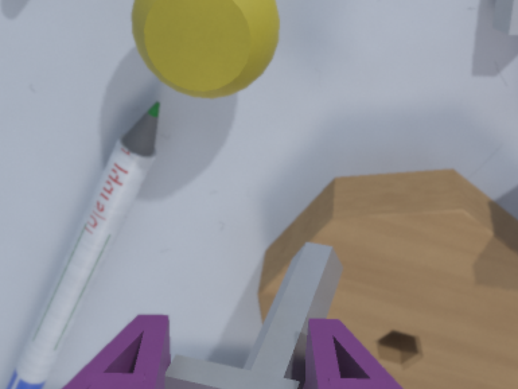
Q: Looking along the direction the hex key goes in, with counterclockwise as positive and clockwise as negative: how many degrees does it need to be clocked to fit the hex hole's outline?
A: -13°
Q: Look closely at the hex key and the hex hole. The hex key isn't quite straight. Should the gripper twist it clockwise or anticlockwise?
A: clockwise
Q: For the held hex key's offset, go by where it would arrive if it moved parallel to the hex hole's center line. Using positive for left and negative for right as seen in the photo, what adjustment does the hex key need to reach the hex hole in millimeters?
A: -15 mm
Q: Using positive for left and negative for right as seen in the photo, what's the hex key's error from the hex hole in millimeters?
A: +15 mm
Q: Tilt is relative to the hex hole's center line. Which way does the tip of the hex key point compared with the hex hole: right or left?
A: Right
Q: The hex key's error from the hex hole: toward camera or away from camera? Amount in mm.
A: Toward camera, 32 mm.
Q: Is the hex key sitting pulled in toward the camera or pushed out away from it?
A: Pulled in toward the camera, 32 mm.
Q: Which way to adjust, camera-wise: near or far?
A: Far.
